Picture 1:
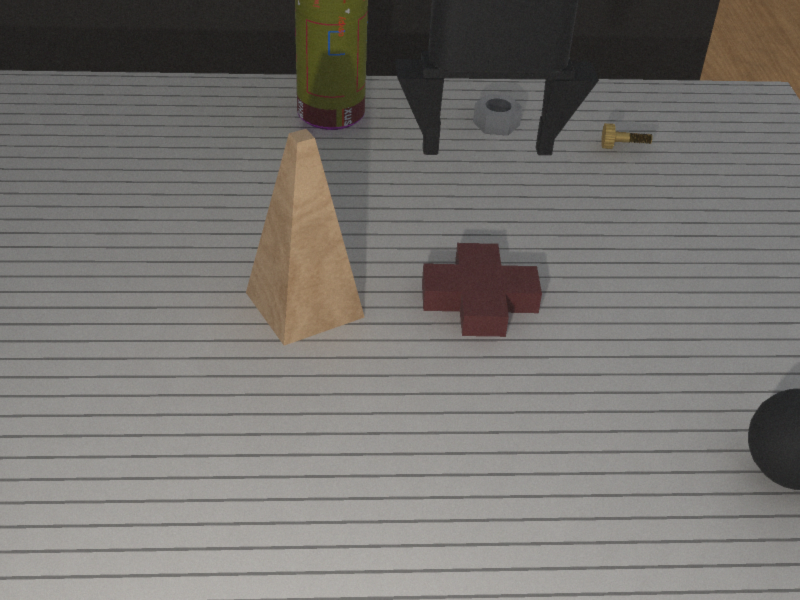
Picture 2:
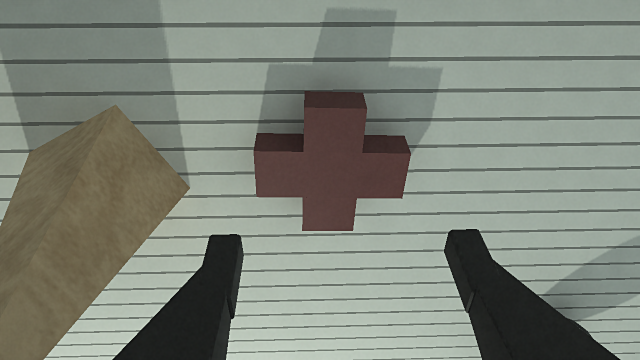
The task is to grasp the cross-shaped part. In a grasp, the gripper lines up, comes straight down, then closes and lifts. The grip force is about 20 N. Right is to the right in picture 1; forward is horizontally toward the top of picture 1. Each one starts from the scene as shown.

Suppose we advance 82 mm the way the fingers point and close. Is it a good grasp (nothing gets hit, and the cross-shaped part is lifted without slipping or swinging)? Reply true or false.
true

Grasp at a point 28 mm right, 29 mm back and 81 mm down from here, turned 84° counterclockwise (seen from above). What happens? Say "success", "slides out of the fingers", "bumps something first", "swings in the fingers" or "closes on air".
success

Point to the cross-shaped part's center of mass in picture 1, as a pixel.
(480, 288)

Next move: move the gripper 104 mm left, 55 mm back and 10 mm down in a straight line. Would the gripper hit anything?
Yes.

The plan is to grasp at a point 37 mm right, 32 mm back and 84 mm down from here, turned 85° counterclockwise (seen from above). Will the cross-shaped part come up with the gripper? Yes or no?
Yes

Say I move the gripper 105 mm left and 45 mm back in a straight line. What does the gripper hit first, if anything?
The pyramid

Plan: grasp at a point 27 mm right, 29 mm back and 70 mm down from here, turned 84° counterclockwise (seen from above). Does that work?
No.

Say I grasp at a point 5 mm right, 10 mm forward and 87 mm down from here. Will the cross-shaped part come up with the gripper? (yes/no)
no

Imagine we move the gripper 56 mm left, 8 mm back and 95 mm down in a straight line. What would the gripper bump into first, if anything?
The cross-shaped part

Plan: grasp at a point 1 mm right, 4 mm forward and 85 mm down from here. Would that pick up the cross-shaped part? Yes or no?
Yes
